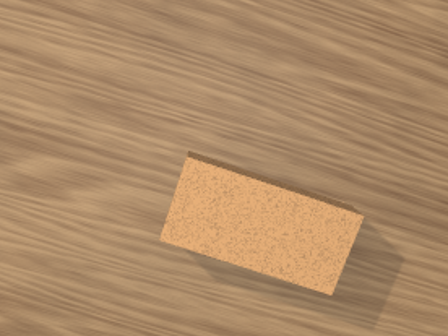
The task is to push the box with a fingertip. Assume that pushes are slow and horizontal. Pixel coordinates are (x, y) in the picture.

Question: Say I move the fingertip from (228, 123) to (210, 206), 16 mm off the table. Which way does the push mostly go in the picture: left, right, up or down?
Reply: down

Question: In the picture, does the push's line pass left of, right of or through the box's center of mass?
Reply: Left of it

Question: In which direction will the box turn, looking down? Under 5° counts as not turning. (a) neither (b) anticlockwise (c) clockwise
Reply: b
